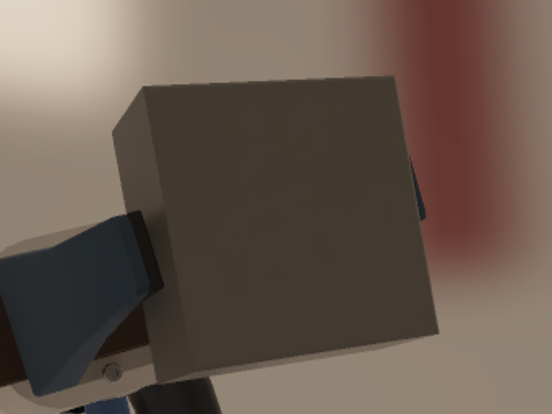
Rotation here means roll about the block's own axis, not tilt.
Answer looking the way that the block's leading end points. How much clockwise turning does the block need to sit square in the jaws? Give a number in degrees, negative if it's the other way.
7.7
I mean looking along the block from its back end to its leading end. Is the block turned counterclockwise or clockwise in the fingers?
counterclockwise
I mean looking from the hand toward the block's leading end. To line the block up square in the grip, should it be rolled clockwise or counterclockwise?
clockwise
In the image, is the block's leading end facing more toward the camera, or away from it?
toward
